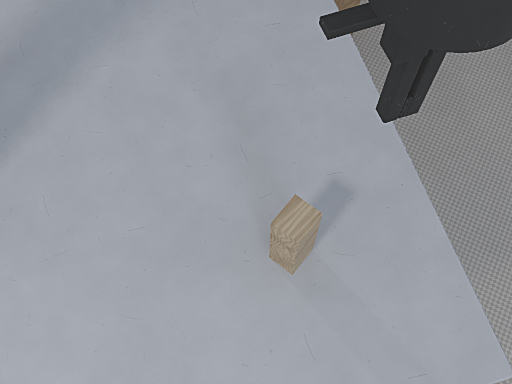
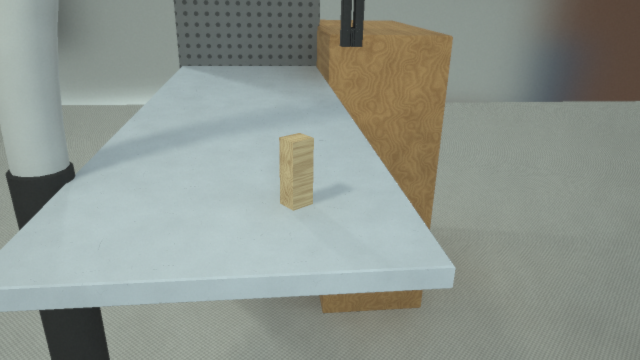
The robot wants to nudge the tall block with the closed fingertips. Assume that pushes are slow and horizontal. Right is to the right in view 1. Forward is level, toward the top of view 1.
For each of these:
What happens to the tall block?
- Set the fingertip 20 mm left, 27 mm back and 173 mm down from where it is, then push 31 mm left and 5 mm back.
It slides along with almost no turn.
